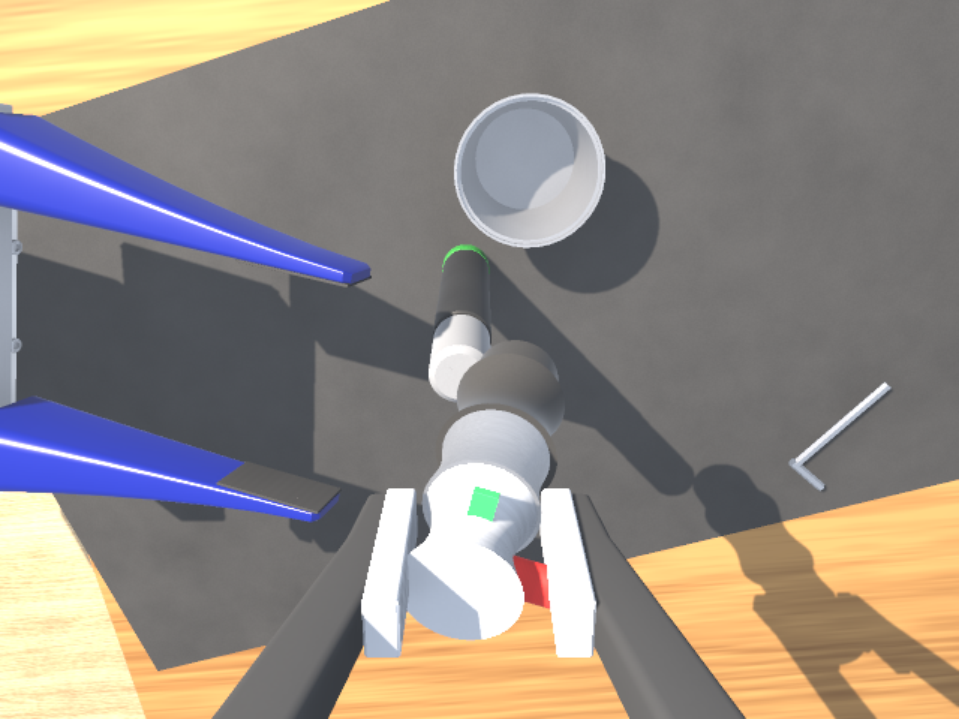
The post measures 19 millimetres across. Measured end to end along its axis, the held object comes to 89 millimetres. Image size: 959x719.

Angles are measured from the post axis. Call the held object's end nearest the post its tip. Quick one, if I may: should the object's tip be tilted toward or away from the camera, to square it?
Away
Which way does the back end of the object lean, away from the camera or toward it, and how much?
Away from the camera, 4 degrees.
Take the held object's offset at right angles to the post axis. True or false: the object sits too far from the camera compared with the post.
False
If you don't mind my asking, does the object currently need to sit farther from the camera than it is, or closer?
farther
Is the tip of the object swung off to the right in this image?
Yes.
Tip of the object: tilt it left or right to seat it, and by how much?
Left by 10°
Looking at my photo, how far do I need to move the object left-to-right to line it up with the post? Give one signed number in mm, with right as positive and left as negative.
-17.0 mm
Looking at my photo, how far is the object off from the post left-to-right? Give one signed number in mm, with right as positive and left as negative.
+17.0 mm
